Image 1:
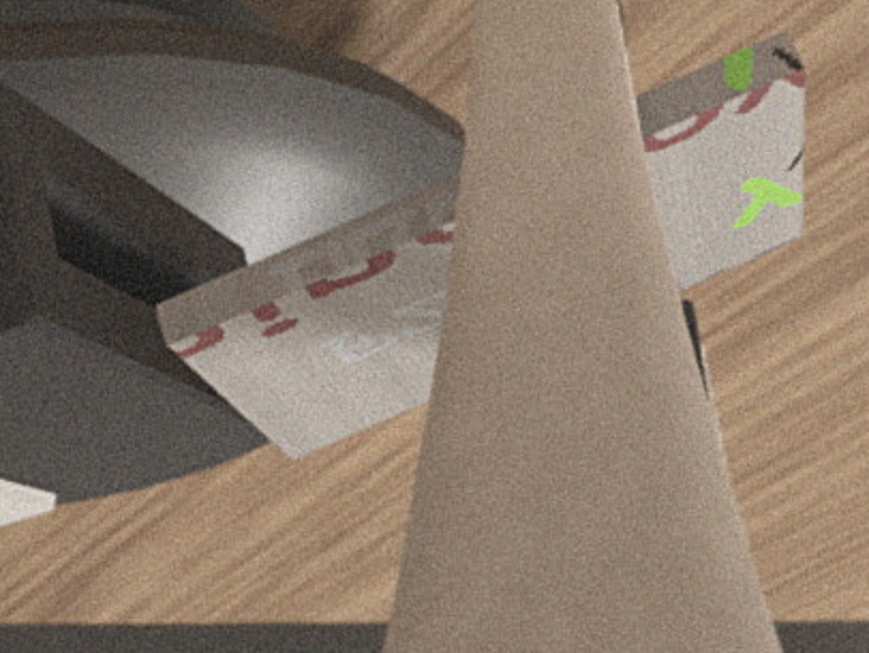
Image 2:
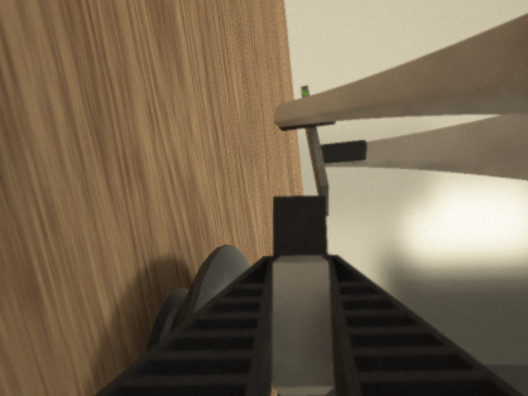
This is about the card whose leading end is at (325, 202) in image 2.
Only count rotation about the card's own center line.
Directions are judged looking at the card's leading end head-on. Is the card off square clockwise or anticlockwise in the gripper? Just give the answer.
Clockwise
